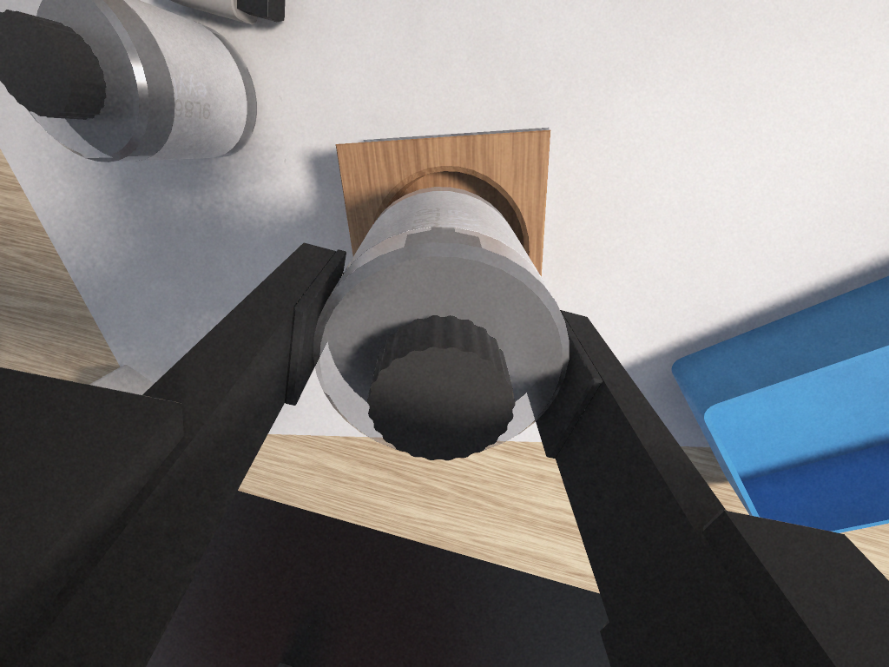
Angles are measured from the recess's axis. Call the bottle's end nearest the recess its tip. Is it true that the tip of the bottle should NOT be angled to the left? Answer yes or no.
yes

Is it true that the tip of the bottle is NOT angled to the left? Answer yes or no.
no

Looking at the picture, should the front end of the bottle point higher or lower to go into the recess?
lower

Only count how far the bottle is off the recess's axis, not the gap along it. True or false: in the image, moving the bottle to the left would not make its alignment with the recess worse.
True

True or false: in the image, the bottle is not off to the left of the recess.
True
